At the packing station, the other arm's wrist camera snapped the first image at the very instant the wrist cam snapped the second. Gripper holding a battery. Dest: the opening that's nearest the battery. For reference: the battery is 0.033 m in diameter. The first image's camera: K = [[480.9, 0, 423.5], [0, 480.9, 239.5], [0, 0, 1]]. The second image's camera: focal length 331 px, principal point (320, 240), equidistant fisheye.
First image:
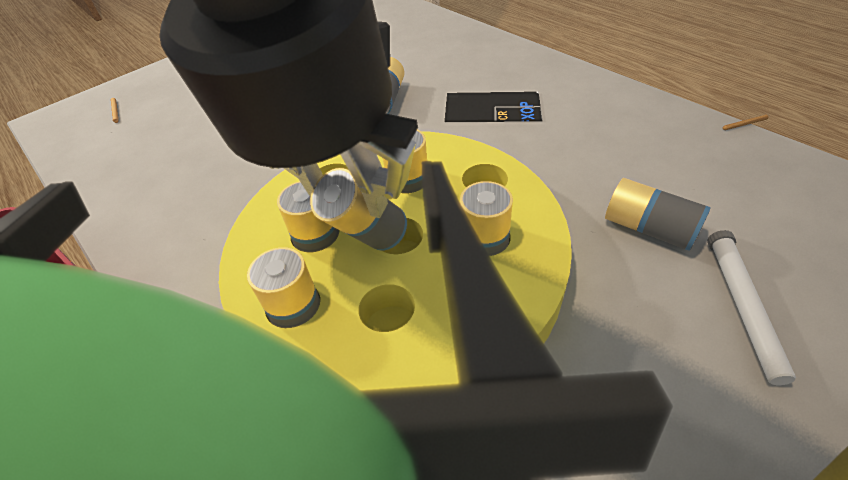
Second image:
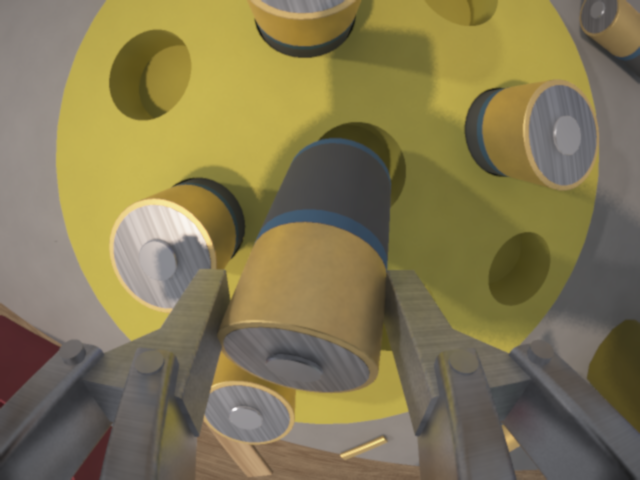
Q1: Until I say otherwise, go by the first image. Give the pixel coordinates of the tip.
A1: (385, 227)
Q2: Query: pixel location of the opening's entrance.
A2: (398, 235)
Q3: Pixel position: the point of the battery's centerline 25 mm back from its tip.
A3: (366, 215)
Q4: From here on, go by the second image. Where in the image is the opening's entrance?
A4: (357, 172)
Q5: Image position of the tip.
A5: (339, 183)
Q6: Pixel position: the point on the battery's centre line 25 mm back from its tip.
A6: (325, 238)
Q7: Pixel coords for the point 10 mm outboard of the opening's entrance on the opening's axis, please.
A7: (362, 175)
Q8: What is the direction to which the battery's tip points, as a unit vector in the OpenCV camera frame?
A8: [0.18, -0.70, 0.69]
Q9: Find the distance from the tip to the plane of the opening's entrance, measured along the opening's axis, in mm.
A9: 8.3 mm
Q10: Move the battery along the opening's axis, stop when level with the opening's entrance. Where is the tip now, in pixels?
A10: (336, 180)
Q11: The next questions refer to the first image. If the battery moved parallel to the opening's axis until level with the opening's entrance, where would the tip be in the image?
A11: (387, 235)
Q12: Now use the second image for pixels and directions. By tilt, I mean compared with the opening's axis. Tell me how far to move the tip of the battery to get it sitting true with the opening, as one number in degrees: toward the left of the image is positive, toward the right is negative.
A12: 12°
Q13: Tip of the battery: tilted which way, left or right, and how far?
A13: 12° to the right
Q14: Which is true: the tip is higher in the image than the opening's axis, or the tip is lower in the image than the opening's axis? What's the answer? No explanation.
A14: lower
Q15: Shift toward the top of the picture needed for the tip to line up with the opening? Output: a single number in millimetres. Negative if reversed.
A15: 2.8
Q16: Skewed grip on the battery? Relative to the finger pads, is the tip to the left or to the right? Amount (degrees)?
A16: right, 12 degrees
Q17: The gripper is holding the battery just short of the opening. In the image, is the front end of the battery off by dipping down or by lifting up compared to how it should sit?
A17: up
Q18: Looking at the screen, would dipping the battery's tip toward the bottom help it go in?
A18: Yes
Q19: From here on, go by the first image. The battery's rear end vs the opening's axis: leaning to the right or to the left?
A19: left
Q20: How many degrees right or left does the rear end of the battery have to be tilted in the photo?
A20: 25° right.
